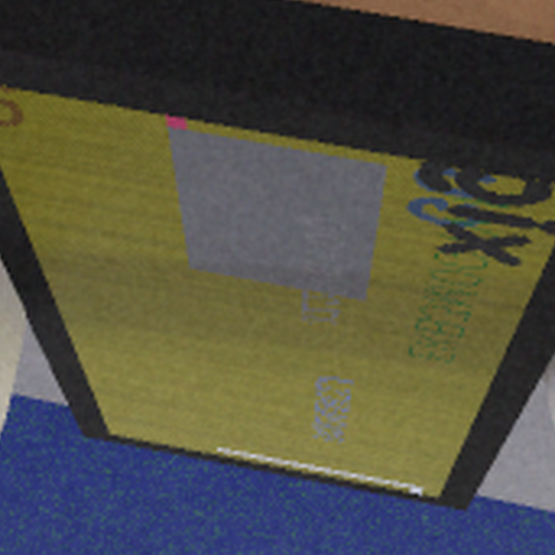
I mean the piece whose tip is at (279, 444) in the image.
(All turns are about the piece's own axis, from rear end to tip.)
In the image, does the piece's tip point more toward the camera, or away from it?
away

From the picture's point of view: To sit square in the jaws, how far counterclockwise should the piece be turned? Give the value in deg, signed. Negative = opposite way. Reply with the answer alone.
+11.2

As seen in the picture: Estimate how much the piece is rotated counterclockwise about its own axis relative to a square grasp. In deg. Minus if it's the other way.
-11.2
